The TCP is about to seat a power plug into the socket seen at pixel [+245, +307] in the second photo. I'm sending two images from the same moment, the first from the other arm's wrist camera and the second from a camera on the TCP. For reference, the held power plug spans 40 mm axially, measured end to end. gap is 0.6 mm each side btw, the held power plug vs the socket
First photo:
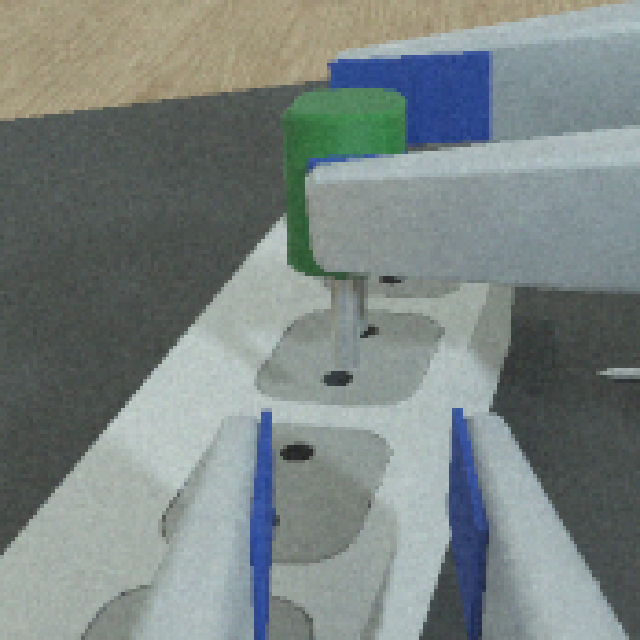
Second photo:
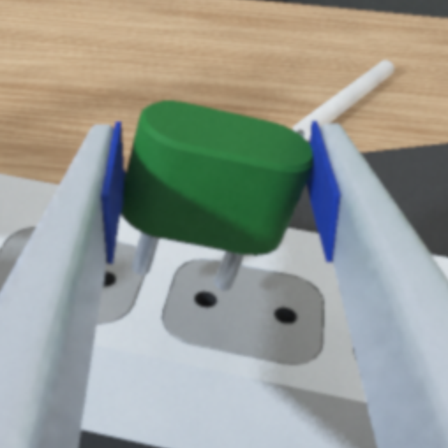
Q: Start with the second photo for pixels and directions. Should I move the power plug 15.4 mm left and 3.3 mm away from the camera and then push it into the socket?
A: Not yet. That move goes the wrong way. Tilt the power plug's top 9 degrees left, pivoting on its bottom. Twist it 11 degrees clockwise, as seen from its top. Shift the power plug 15.4 mm right and 3.3 mm away from the camera. Then push it straight in.
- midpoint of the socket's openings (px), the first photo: [351, 354]
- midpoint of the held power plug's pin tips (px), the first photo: [350, 348]
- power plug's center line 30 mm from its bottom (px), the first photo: [347, 165]
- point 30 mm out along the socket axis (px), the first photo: [342, 195]
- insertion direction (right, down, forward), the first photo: [0.06, 0.85, 0.52]
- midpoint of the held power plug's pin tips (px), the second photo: [181, 277]
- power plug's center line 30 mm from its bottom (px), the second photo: [217, 171]
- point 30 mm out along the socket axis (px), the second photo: [263, 204]
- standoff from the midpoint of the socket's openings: 9.1 mm
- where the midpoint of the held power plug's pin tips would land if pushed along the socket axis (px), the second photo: [178, 307]
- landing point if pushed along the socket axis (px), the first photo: [353, 396]
